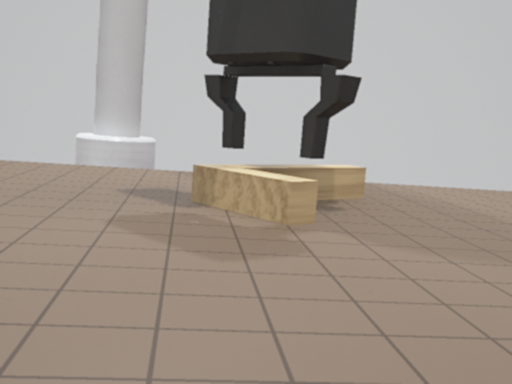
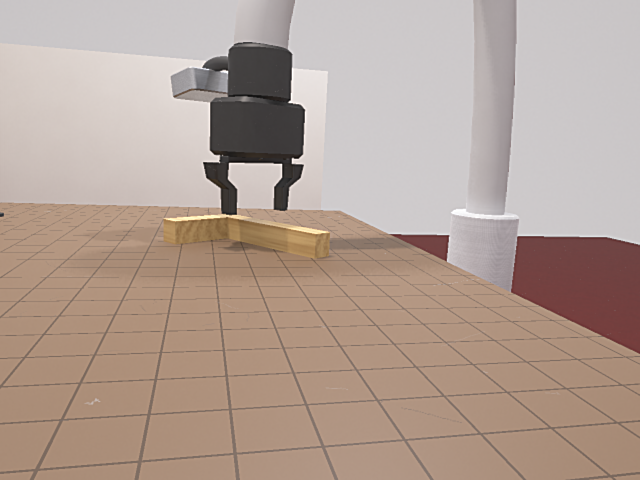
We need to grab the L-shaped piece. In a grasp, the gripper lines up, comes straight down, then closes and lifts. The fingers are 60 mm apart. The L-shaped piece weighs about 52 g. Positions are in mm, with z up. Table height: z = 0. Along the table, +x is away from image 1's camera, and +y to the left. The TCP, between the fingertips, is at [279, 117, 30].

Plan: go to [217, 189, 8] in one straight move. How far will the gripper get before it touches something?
About 36 mm
